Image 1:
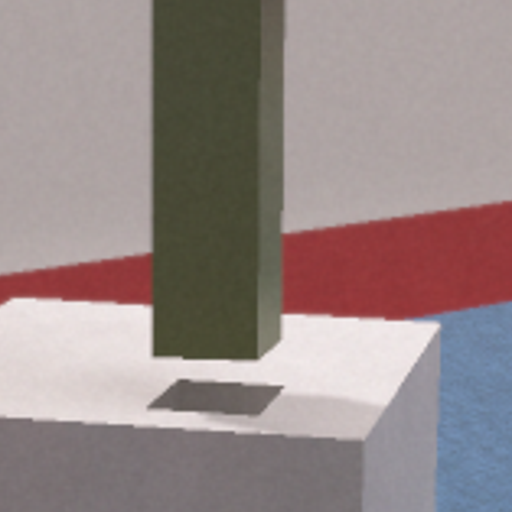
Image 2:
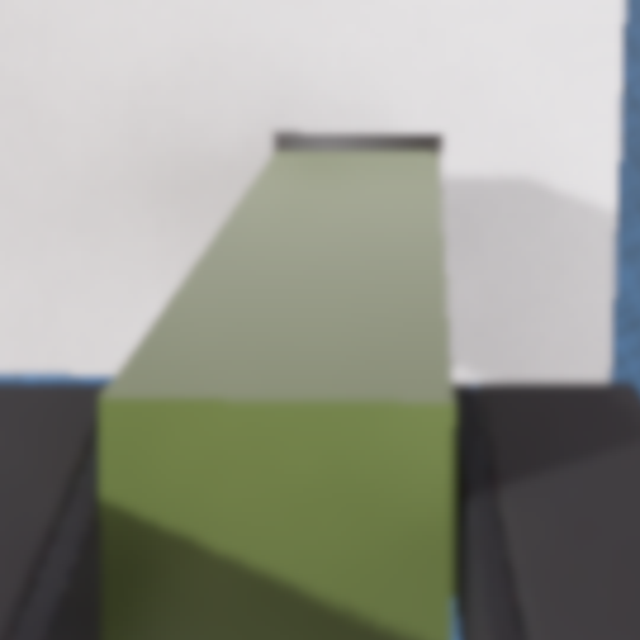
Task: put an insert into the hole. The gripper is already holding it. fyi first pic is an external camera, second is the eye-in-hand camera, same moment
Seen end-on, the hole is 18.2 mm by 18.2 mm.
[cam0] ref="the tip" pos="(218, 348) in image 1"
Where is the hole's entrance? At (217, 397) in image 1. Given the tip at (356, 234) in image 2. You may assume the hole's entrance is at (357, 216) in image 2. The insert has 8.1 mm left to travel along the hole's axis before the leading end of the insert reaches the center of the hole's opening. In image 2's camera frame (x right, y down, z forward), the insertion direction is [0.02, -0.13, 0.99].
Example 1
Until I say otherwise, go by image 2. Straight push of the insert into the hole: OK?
Not yet. Swing the insert's back end 3° toward the bottom of the picture, pivoting on its tip. Then slide it straight in.
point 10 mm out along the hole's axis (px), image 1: (218, 337)
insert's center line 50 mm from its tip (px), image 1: (220, 40)
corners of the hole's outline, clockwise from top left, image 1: (144, 409), (178, 379), (286, 385), (258, 416)
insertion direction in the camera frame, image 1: [-0.05, 0.99, 0.14]
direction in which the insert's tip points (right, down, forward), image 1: [-0.02, 1.00, 0.09]
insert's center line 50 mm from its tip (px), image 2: (326, 362)
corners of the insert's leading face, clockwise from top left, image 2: (273, 151), (439, 152), (438, 316), (274, 315)
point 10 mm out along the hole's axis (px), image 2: (356, 238)
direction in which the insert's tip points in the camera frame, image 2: [0.04, -0.08, 1.00]
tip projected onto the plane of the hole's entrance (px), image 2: (357, 217)
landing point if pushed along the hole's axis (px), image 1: (217, 397)
